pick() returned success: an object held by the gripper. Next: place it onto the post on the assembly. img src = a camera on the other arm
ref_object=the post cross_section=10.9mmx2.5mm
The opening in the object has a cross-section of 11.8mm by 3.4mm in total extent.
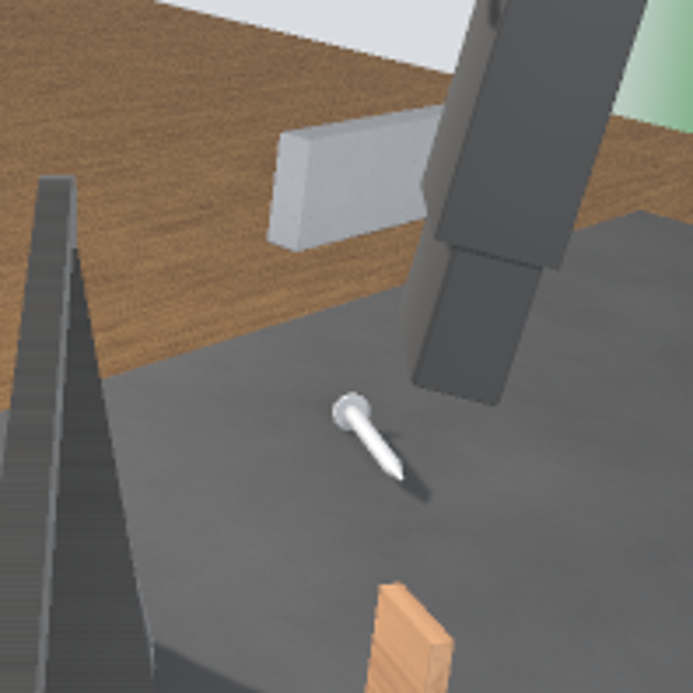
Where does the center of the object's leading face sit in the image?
(445, 356)
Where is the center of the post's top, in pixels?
(416, 612)
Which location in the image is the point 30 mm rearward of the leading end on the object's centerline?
(535, 71)
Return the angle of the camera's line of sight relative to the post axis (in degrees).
62.0°
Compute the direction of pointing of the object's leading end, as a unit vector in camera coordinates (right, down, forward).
[-0.23, 0.94, 0.26]
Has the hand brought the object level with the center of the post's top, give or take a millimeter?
no
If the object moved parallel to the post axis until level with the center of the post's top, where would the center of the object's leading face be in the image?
(413, 584)
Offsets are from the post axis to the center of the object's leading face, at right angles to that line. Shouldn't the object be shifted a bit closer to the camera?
Yes
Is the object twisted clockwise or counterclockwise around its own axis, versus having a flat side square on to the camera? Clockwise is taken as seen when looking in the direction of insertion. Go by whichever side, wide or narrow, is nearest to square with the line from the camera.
counterclockwise
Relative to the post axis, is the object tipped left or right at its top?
right
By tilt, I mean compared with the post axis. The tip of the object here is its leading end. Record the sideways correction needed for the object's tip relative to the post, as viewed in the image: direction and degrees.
Right, 8.6°
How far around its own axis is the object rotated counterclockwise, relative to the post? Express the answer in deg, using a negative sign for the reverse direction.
-22.5
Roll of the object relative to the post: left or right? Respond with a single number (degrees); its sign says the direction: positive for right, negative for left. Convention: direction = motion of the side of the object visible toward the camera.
-22.5
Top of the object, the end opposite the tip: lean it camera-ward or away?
Away
